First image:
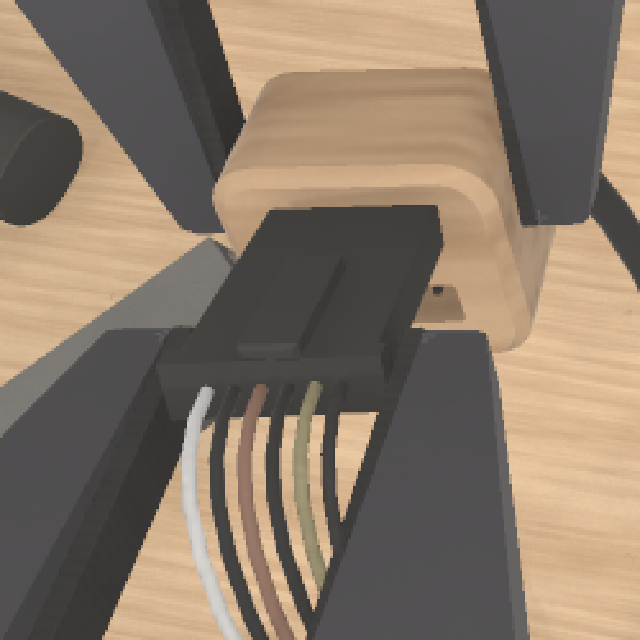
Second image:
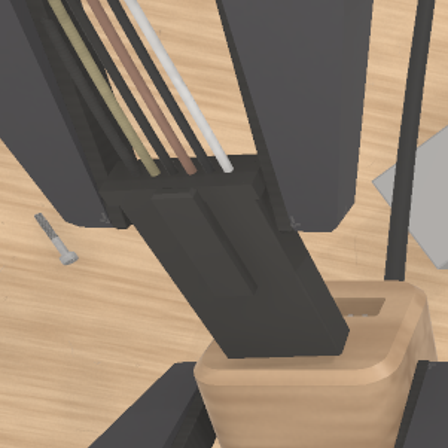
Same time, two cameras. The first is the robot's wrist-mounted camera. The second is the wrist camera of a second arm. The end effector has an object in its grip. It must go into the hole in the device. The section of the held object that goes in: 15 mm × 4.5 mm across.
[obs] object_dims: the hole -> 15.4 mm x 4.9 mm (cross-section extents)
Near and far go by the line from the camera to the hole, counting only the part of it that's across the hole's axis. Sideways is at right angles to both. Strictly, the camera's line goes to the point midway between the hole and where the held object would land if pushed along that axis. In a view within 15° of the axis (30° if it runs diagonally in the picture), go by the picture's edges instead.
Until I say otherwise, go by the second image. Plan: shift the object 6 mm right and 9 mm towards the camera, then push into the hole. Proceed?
Not yet. That move goes the wrong way. Swing the object's tail end 11° right and 12° away from the camera, pivoting on its tip. Roll it 2° counterclockwise, as seen from its tail end. Shift the object 6 mm right and 9 mm away from the camera. Then slide it straight in.
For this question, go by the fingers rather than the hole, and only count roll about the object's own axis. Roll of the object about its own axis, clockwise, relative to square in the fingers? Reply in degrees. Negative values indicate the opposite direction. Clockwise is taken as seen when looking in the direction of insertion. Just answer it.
-1
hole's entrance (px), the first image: (381, 305)
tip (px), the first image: (357, 227)
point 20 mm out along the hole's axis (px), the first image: (327, 464)
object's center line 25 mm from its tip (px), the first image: (284, 369)
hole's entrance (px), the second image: (325, 306)
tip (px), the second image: (289, 344)
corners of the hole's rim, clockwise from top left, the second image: (275, 297), (386, 297), (377, 316), (263, 316)
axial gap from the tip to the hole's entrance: 1 mm
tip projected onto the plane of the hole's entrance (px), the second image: (292, 352)
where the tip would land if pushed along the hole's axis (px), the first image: (360, 219)
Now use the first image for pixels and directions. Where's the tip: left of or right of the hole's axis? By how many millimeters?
left, 4 mm
